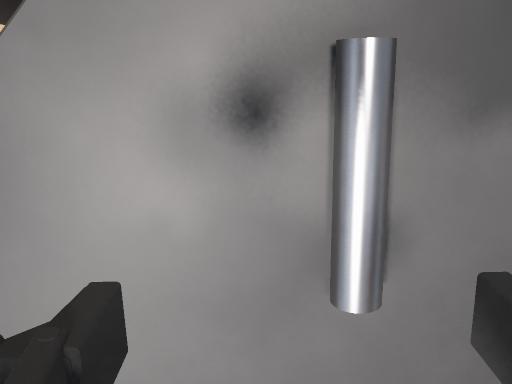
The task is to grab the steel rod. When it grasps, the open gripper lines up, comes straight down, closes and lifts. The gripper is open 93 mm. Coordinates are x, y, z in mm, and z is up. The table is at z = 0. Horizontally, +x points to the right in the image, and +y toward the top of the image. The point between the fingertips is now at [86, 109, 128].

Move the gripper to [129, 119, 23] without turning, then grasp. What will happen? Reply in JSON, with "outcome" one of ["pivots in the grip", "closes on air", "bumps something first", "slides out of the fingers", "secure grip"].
{"outcome": "slides out of the fingers"}

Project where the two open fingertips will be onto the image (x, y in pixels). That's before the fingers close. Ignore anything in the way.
[271, 186] and [465, 181]

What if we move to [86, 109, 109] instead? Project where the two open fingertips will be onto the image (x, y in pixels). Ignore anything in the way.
[141, 285] and [444, 278]
